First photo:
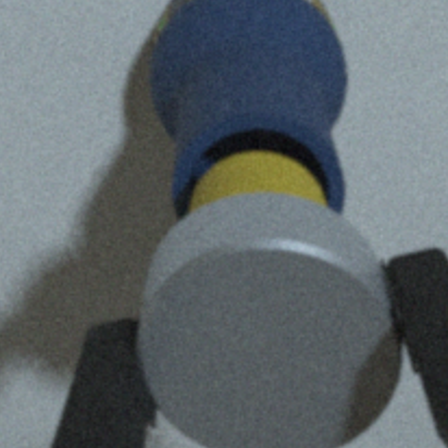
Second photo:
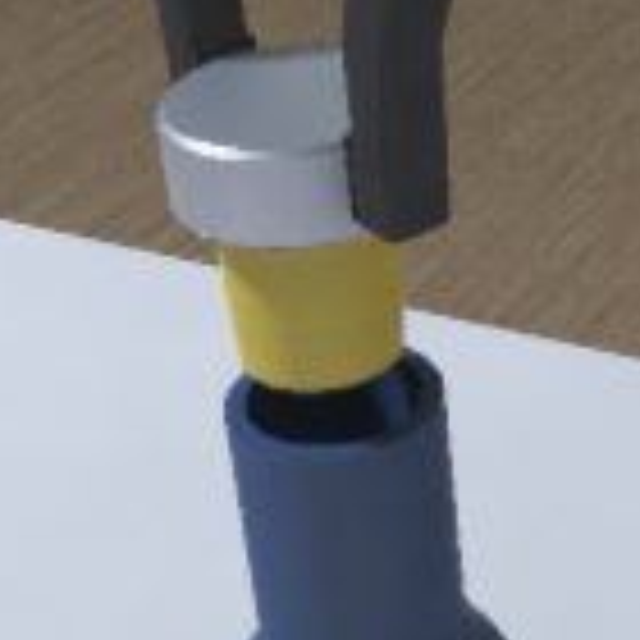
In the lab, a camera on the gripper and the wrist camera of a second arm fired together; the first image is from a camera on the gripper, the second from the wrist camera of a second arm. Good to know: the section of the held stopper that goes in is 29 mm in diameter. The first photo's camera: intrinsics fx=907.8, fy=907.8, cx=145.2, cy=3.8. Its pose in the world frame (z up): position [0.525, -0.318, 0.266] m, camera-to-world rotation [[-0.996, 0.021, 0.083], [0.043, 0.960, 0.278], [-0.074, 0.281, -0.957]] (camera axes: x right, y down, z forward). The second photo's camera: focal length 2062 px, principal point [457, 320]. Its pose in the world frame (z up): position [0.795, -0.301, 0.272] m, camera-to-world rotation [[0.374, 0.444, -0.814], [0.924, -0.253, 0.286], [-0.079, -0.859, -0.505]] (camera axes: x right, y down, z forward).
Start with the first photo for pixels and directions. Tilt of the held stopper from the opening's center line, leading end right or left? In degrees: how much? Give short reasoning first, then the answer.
Leading end at [257, 213]
30 mm back along its center line: [264, 303]
If it were straight, that would be at [265, 303]
The difference has a component of 1.1 px left
At about 6.0 px/mm, that's 1.1 / 6.0 = 0.2 mm
Its tail end leans asin(0.2 / 30) = 0° that way
Answer: 0 deg

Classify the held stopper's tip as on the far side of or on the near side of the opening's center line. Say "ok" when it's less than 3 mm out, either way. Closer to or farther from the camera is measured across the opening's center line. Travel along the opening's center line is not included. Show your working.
The first photo: leading end at [257, 213], opening at [258, 193]
The second photo: leading end at [322, 345], opening at [333, 395]
Let g be the gap along the axis, d the offset away from the first photo's camera, and s the offset to the right in the first photo
s ≈ -0.4 mm
In the first photo it looks 3.9 mm out along the axis: 0.47 g + 0.88 d = 3.9
In the second photo it looks 8.2 mm out along the axis: 0.85 g + 0.17 d + 0.5 s = 8.2
Solving: g = 10.1 mm, d = -0.9 mm
Answer: ok

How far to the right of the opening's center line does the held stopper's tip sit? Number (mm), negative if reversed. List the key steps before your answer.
Leading end at [257, 213], opening at [258, 193]
Gap along the axis ≈ 10.1 mm
Pushed straight in, it lands at [255, 189]
Its miss has a component of 2.1 px left
Scale that way ≈ 4.79 px/mm
Offset = 2.1 / 4.79 = 0.4 mm
Answer: -0.4
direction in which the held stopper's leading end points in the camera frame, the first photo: [0.08, -0.29, 0.95]
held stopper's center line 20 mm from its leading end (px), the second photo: [308, 235]
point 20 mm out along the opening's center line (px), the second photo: [320, 289]
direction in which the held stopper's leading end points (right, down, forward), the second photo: [0.07, 0.86, 0.51]
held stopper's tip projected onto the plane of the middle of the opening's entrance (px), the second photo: [329, 398]

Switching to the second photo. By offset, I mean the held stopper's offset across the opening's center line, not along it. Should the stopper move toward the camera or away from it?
away

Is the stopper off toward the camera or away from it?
toward

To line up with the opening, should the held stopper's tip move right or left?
right

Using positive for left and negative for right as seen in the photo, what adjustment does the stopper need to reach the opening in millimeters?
-0.8 mm
